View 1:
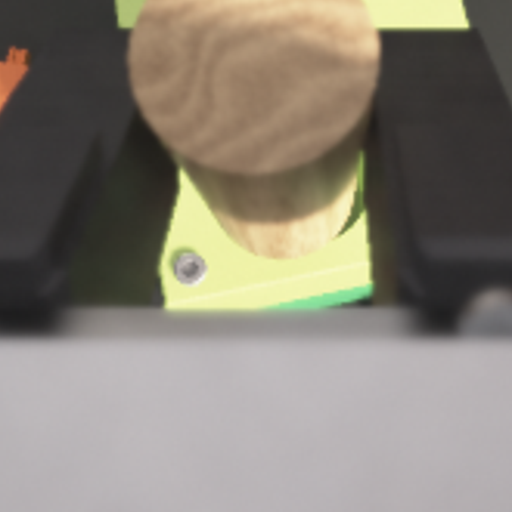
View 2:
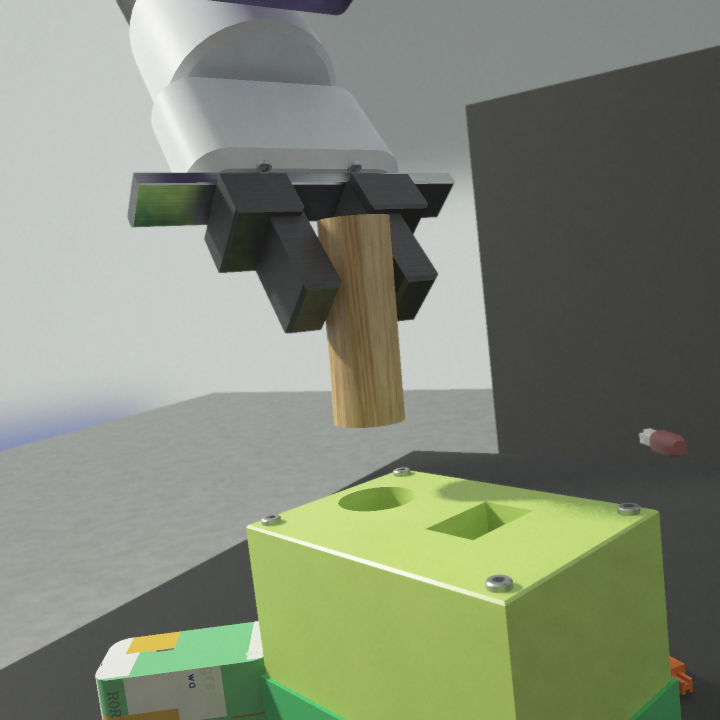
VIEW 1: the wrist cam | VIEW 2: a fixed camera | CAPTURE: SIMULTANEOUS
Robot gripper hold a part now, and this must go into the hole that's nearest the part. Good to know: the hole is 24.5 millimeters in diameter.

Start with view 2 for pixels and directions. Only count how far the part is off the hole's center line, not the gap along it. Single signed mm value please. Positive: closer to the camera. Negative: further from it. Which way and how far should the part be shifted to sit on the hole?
7.6
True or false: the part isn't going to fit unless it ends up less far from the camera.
True
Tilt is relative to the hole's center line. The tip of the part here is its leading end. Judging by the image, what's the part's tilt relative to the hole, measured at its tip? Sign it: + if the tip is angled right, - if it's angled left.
-2°
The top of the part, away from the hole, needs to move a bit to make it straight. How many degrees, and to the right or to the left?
2° to the left
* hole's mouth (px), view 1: (305, 179)
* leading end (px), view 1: (282, 188)
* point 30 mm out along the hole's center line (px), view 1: (309, 139)
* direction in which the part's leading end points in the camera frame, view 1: [0.00, 0.28, 0.96]
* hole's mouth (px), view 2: (377, 498)
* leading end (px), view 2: (369, 421)
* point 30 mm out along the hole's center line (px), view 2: (366, 403)
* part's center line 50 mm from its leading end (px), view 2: (356, 262)
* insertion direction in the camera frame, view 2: [0.11, 0.99, 0.11]
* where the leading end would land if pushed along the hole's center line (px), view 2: (377, 491)
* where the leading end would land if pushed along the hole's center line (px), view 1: (282, 213)
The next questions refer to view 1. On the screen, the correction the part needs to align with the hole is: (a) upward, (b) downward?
(a) upward
